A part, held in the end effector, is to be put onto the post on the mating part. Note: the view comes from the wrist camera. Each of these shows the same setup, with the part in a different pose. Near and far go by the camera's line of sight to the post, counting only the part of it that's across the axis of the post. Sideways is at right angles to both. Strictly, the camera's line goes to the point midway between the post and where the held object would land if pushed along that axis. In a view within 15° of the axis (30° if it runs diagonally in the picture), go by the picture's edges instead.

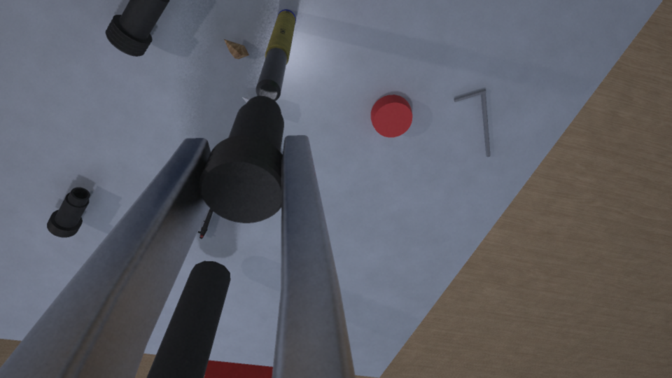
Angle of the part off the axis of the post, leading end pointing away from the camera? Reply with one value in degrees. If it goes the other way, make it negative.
0

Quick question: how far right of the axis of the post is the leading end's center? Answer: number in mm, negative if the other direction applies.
0.0
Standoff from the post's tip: 24.7 mm

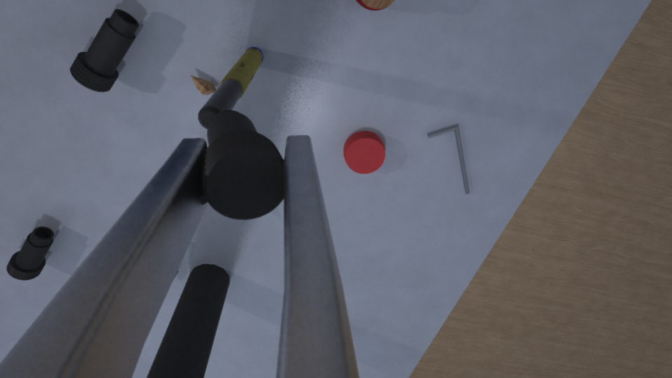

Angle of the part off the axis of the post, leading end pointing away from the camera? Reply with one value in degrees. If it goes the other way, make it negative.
12

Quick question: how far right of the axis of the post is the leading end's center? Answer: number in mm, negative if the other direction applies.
10.3
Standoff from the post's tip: 11.1 mm

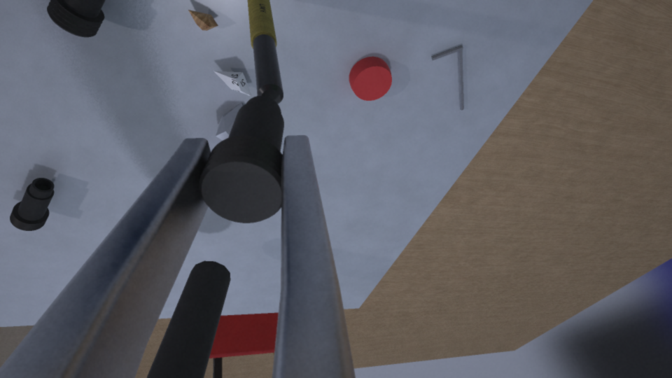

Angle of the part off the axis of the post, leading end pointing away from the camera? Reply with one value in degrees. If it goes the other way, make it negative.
11

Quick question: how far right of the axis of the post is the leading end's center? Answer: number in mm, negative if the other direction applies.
-5.0
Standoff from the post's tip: 12.6 mm

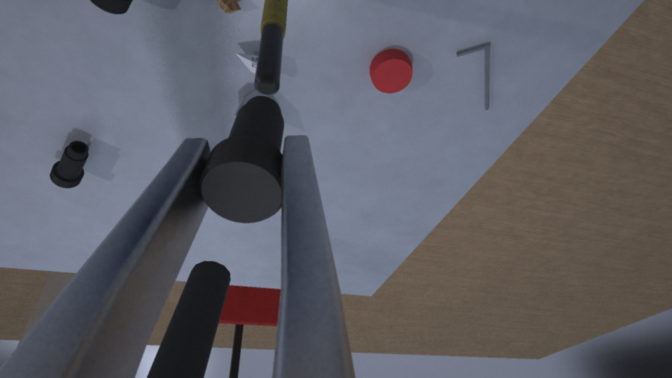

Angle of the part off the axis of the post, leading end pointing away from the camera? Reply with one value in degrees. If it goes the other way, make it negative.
13

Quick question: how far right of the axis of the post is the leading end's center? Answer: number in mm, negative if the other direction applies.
-0.4
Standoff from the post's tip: 23.5 mm

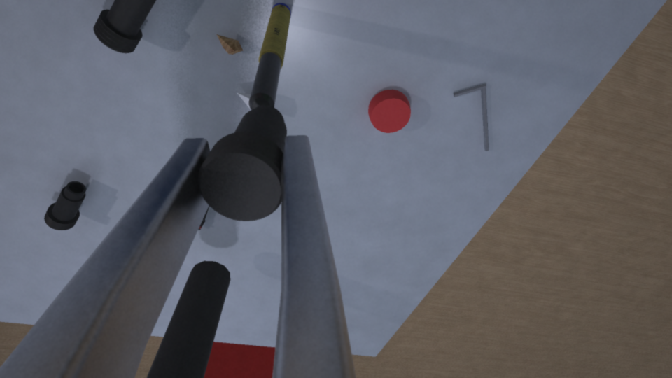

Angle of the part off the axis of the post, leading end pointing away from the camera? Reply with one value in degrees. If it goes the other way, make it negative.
10

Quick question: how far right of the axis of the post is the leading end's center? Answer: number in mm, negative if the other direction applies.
4.4
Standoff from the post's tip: 15.9 mm

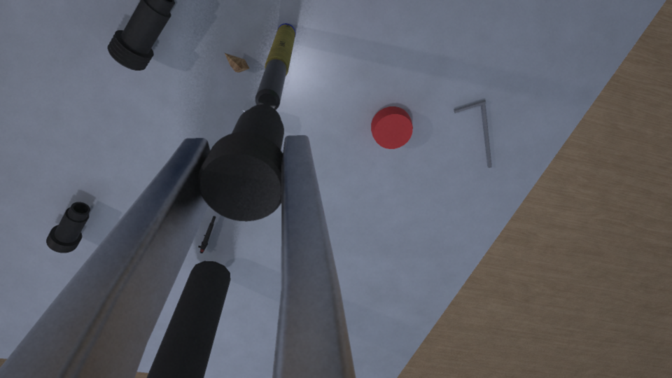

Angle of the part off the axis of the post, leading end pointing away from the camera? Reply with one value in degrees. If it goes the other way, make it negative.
4

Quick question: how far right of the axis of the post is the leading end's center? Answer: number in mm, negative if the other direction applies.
0.7
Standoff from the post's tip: 21.7 mm

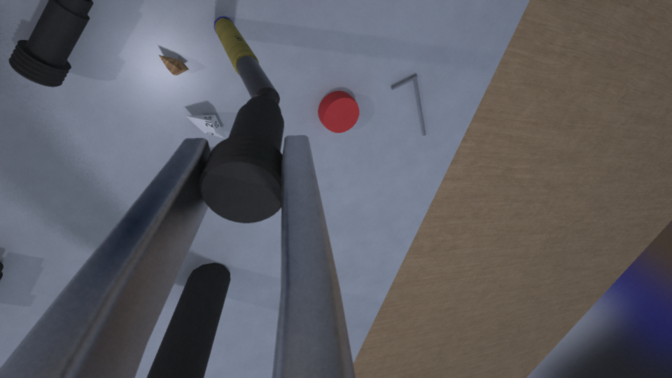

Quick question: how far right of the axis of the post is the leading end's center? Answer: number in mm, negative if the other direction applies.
-5.2
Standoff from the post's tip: 10.6 mm

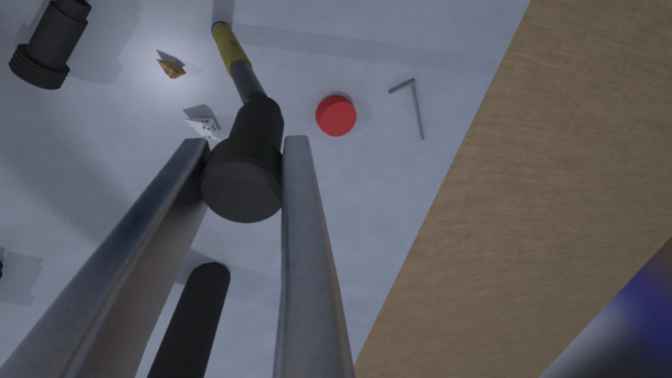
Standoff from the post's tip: 13.6 mm
